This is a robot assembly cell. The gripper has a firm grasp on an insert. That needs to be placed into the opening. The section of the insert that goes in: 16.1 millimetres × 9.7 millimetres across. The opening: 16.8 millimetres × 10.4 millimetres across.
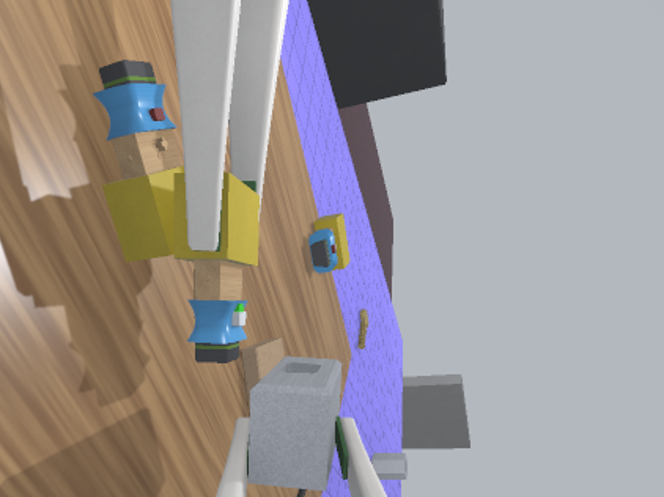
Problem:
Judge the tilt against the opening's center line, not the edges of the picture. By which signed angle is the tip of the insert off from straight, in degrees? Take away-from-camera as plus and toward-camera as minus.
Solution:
-3°

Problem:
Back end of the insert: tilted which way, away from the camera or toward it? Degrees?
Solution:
Away from the camera, 3°

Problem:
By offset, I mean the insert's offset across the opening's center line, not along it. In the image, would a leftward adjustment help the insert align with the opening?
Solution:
No

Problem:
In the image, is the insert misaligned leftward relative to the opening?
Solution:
Yes
